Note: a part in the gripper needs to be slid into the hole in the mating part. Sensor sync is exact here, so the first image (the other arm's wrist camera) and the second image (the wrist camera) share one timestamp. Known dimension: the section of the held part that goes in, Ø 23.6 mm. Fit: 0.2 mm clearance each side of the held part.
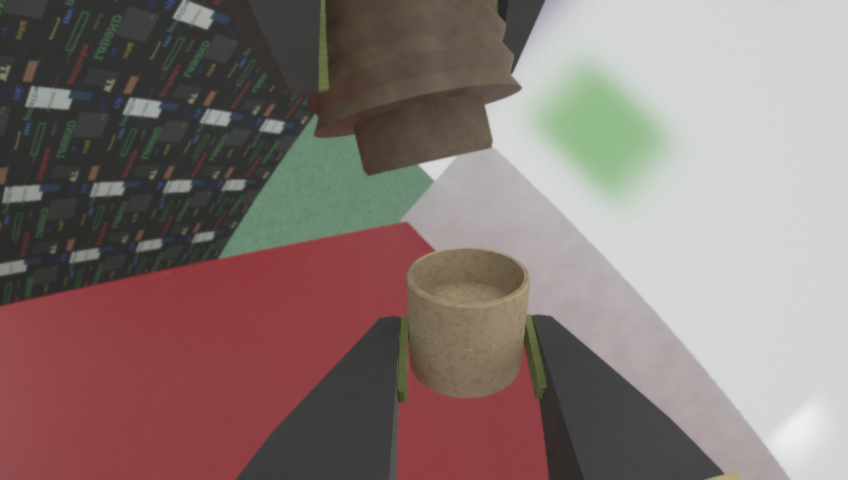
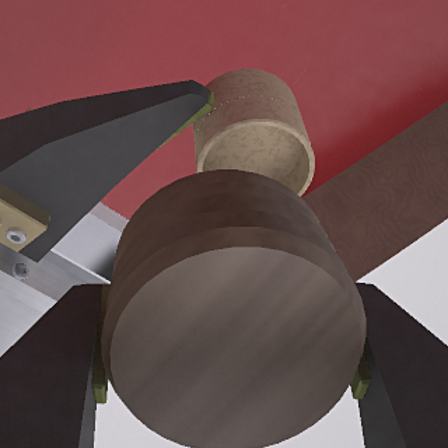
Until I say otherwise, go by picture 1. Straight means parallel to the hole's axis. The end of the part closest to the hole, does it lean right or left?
It leans right.

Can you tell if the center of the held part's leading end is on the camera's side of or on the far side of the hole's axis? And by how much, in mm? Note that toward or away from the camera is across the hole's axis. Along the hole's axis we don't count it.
Camera's side, 7 mm

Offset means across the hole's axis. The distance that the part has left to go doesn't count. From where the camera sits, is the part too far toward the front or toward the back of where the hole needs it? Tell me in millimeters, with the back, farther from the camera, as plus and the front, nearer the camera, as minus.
-7 mm

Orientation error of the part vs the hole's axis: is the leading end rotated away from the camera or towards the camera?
Towards

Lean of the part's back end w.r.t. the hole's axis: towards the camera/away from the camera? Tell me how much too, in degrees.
Away, 13°
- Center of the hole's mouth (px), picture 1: (468, 272)
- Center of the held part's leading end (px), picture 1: (429, 161)
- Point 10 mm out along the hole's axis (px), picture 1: (469, 229)
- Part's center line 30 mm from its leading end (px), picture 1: (392, 5)
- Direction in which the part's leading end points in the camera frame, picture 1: [0.22, 0.96, 0.17]
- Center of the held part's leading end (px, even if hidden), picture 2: (218, 250)
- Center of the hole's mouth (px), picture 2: (256, 171)
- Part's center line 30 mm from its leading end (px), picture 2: (234, 339)
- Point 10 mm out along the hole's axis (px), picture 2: (261, 199)
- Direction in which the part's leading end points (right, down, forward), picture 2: [0.01, -0.33, 0.94]
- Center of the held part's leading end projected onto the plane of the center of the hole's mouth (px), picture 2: (211, 169)
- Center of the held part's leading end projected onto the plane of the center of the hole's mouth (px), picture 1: (431, 288)
